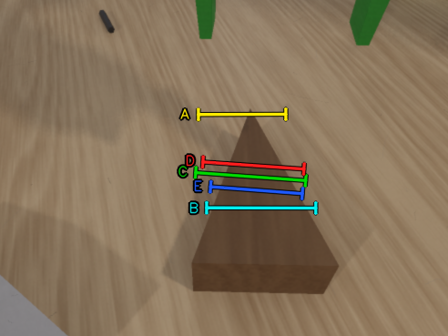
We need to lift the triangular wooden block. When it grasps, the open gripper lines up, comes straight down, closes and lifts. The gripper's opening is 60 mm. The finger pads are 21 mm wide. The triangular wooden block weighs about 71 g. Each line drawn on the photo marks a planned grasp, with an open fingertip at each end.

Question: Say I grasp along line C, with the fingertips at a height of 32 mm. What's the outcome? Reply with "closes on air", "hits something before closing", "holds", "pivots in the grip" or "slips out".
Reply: closes on air
